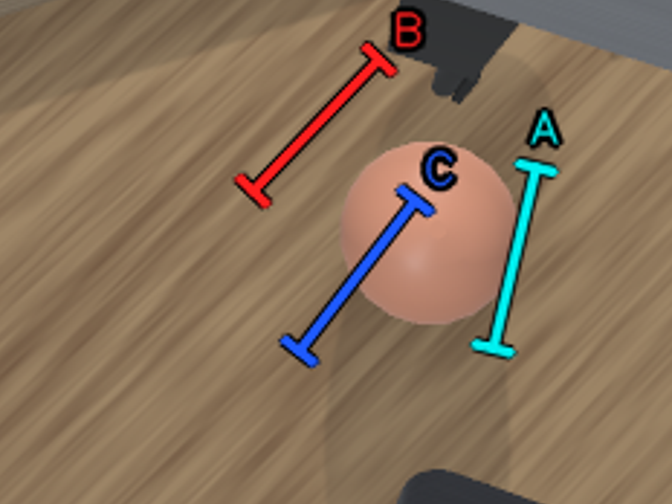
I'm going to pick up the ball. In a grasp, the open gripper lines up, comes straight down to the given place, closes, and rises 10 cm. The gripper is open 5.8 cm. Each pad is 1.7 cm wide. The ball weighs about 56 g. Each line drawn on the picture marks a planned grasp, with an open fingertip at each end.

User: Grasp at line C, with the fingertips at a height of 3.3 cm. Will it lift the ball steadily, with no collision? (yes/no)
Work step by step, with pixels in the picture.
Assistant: Open fingertips: (299, 351) and (415, 200)
Way in: a finger hits the ball at (444, 213).
Answer: no
